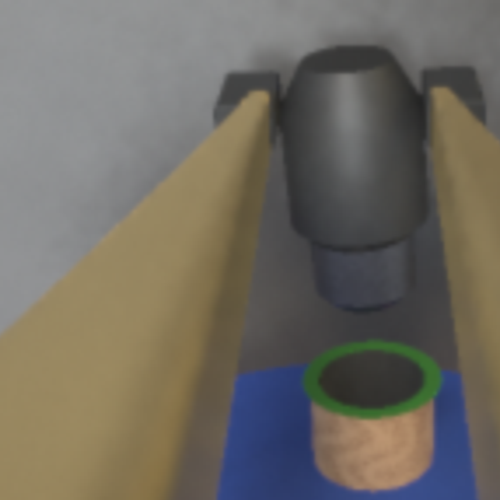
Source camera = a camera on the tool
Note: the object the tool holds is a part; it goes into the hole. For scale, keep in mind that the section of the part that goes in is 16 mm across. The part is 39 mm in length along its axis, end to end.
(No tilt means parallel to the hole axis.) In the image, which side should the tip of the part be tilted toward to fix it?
Left
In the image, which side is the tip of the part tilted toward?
Right
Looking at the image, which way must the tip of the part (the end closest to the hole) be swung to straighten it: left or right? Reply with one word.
left
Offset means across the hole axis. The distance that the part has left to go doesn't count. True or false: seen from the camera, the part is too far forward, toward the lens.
False
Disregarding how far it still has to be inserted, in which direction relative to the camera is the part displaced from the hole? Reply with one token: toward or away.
away
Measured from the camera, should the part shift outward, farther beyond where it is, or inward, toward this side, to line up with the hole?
Inward
